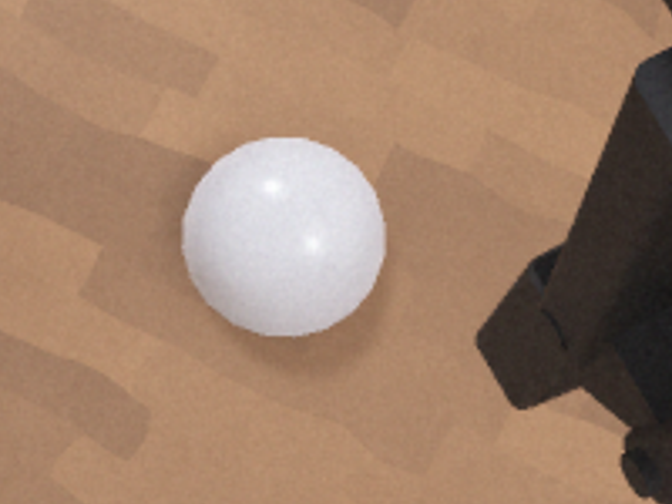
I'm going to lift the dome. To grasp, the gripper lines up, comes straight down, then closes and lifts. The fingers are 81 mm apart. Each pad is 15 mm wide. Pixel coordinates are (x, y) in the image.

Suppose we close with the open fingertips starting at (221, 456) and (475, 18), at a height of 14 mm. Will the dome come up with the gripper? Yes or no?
No
